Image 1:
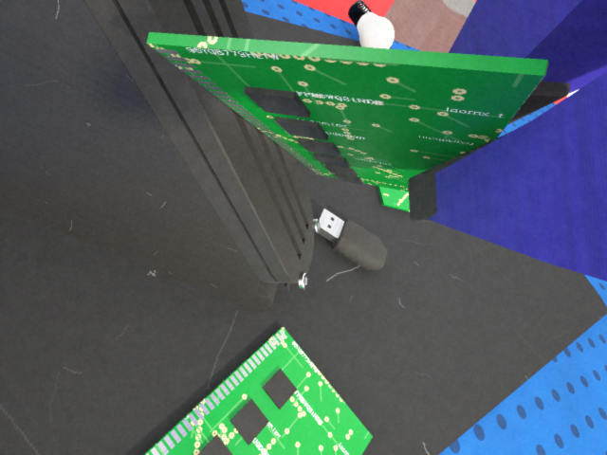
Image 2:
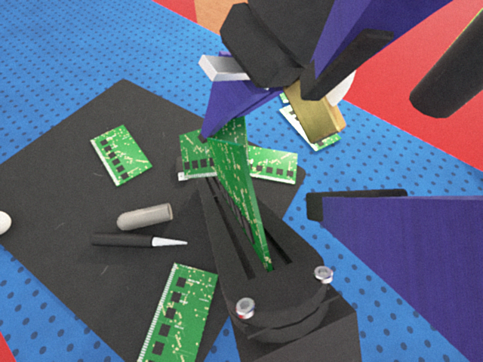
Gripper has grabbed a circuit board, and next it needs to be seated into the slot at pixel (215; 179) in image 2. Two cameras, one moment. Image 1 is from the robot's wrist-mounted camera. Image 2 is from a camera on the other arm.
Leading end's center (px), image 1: [272, 137]
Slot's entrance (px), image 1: [256, 124]
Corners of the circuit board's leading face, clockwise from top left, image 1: [159, 41], [316, 169], [315, 173], [157, 52]
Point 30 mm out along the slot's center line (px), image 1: [373, 107]
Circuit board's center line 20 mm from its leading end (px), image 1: [345, 148]
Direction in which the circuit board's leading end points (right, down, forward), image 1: [-0.93, -0.22, 0.30]
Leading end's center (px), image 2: [213, 176]
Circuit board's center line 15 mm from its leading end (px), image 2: [211, 161]
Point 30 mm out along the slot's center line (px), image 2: [206, 150]
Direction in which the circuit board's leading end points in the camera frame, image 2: [0.11, 0.99, 0.06]
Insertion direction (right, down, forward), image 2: [0.24, 0.93, 0.28]
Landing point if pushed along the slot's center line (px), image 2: [214, 178]
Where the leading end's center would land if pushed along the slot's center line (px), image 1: [263, 138]

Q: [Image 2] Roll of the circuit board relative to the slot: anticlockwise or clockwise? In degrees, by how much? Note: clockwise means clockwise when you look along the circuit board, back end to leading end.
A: 39° anticlockwise

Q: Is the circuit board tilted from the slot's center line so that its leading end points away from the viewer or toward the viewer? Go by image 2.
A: Toward

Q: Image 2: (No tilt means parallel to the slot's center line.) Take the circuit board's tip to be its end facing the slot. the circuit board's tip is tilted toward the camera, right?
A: yes

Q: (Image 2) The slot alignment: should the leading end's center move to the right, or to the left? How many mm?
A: 0.7 mm right

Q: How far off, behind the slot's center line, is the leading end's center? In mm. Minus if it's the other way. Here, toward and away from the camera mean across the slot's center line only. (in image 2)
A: 4.6

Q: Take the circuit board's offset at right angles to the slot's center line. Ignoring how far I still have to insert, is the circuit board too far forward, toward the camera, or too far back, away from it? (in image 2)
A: It's too far back.

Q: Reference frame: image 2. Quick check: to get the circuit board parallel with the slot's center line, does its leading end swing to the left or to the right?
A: Right

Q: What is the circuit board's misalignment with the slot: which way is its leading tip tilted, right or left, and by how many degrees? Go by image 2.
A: Left, 9 degrees
